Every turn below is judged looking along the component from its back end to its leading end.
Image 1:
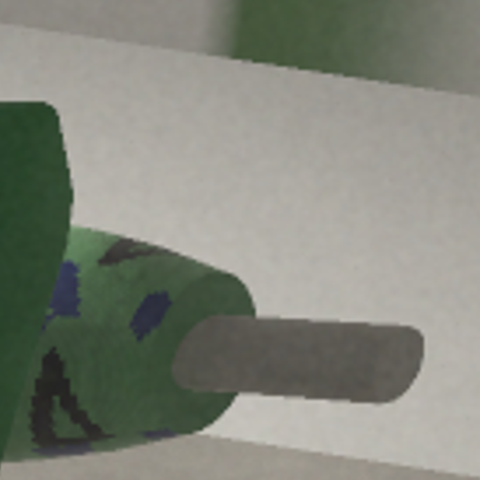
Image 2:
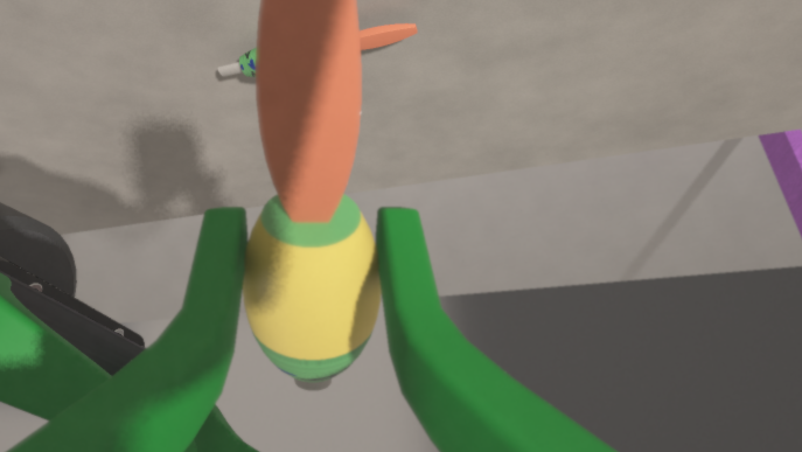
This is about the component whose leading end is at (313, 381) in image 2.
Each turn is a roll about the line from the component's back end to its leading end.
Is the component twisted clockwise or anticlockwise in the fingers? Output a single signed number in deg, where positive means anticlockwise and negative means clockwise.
-1.0
